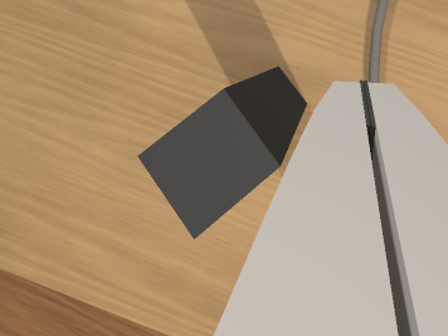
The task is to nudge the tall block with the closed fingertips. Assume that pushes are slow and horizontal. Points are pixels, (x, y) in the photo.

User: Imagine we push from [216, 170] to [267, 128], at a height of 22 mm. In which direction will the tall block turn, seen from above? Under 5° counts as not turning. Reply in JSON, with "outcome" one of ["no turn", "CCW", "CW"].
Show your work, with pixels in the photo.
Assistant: In the photo, it goes mostly right.
The center of mass is at [252, 120]. Projected to the push's height, it's at [262, 110].
The push's line passes below the center of mass.
Pushing right, below the center of mass, turns it counterclockwise.
Answer: {"outcome": "CCW"}
